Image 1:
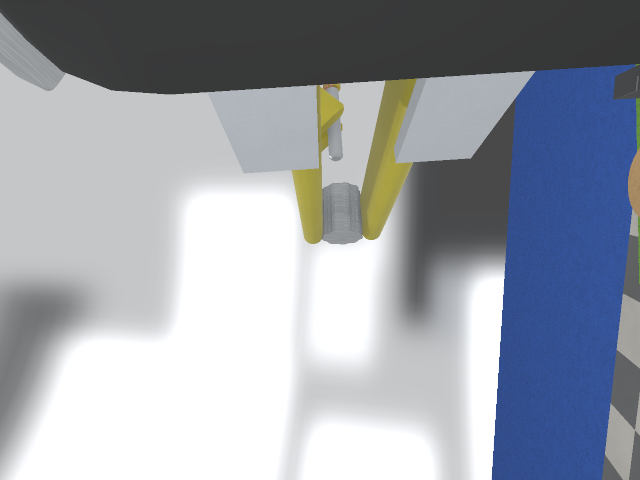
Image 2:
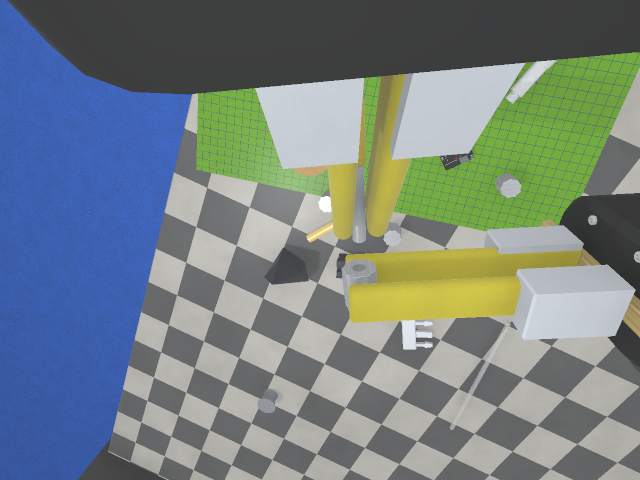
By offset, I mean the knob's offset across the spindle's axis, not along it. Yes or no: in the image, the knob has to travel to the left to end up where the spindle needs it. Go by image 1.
Yes
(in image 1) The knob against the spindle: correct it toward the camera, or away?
toward the camera
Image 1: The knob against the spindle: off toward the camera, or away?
away
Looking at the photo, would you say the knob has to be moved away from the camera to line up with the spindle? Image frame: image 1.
No
